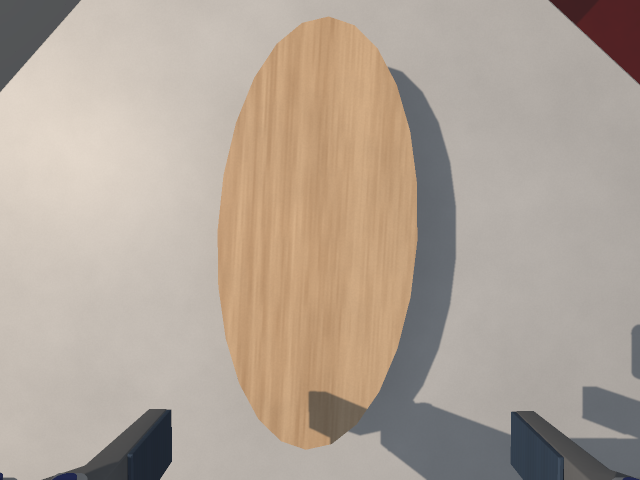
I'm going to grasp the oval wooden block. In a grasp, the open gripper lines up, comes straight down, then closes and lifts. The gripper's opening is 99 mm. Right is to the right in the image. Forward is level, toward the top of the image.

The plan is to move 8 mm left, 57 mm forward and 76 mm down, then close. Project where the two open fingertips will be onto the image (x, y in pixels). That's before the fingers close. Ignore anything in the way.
(214, 236) and (423, 236)

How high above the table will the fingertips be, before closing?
23 mm

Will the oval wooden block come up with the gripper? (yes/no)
yes
